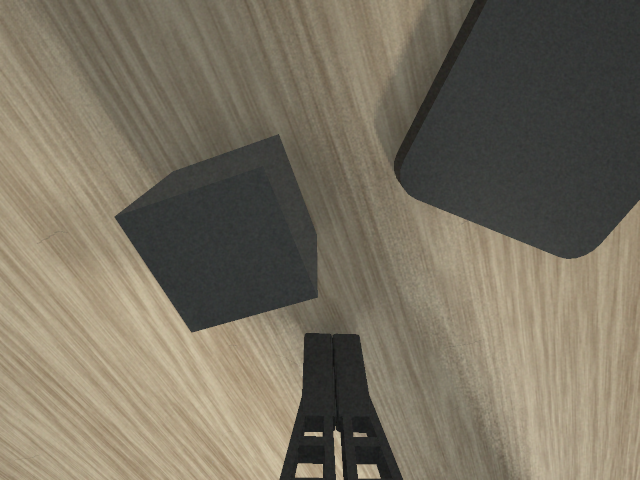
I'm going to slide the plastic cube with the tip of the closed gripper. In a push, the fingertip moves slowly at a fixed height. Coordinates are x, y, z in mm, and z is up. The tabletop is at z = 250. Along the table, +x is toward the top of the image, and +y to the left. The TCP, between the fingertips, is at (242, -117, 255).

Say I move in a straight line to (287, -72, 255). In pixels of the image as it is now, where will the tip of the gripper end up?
(187, 232)

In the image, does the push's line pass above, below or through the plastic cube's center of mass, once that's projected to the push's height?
Below it

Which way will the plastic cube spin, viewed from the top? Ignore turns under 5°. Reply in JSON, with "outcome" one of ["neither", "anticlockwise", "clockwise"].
{"outcome": "clockwise"}
